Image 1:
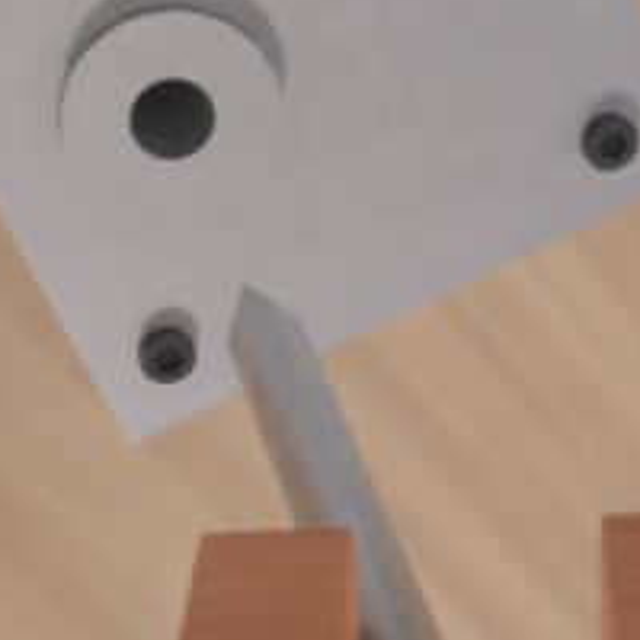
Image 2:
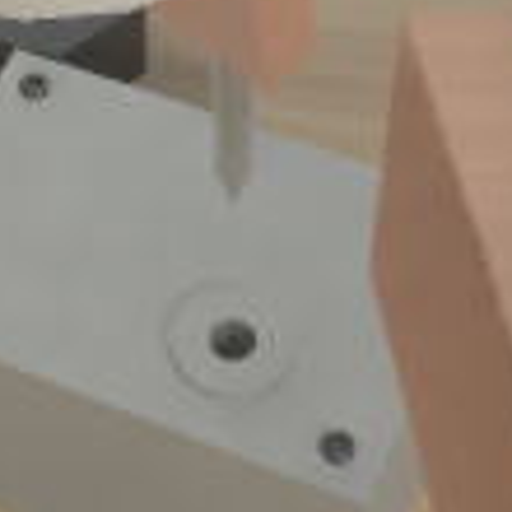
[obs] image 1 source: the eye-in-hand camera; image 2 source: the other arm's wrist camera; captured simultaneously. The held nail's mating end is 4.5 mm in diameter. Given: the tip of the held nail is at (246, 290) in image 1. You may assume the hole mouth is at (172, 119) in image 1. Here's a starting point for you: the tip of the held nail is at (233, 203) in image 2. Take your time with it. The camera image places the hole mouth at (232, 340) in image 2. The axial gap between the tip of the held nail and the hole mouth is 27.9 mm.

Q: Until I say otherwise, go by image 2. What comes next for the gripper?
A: It's lined up and straight, so push it straight in.
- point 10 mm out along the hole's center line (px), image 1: (194, 176)
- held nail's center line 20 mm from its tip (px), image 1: (313, 455)
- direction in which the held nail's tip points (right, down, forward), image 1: [-0.24, -0.49, 0.84]
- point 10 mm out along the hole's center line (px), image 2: (232, 294)
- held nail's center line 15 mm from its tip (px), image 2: (234, 120)
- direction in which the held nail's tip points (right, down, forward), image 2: [0.11, 0.66, 0.74]
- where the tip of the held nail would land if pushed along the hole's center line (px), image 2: (232, 337)
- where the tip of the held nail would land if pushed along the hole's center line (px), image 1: (176, 116)

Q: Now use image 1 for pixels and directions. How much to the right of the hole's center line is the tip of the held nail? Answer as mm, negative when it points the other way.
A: 0.3
